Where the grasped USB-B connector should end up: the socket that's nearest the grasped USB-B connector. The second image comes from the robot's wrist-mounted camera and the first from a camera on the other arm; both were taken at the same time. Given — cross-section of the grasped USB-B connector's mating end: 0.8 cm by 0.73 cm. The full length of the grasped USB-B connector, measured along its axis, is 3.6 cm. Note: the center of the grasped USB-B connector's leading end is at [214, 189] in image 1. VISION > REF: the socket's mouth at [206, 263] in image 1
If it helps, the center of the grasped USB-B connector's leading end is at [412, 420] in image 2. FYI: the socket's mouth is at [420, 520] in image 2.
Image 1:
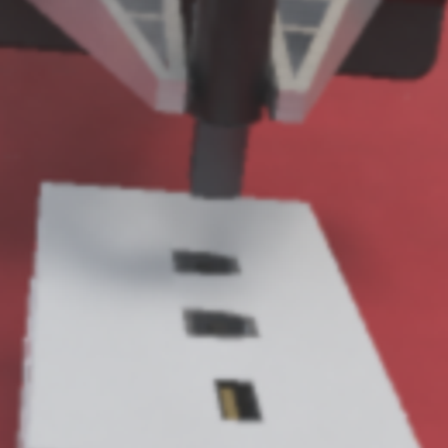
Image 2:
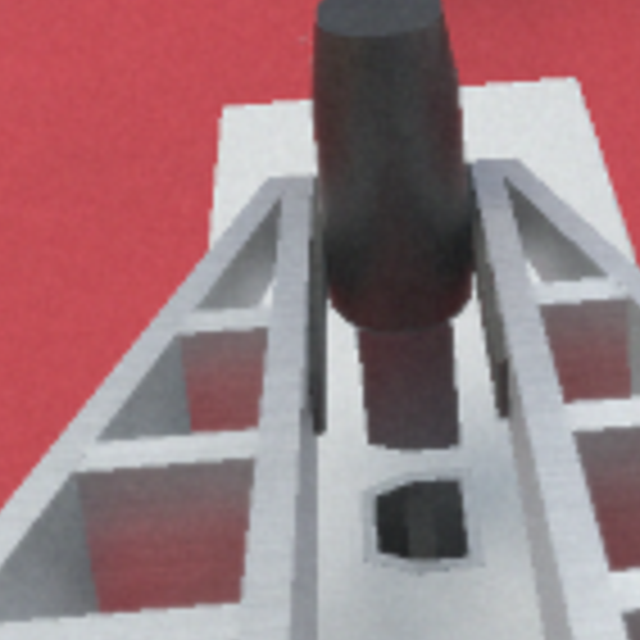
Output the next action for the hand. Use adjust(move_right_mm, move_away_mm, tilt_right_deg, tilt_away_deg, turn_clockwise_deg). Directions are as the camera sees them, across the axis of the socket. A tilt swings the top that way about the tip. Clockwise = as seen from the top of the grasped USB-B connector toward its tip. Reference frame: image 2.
adjust(0.0, 0.1, 0, -7, 0)
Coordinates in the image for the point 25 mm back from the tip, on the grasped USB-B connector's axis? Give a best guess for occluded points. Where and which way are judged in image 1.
[233, 25]
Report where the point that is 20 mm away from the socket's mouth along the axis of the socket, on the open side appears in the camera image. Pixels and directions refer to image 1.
[220, 131]
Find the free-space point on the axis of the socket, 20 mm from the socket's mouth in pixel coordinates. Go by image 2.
[405, 336]
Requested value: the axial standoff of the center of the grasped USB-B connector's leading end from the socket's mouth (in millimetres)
11 mm
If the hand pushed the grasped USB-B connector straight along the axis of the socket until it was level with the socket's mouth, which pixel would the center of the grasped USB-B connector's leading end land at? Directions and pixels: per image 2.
[420, 521]
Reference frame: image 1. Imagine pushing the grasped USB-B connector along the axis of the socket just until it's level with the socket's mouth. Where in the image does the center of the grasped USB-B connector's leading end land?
[206, 263]
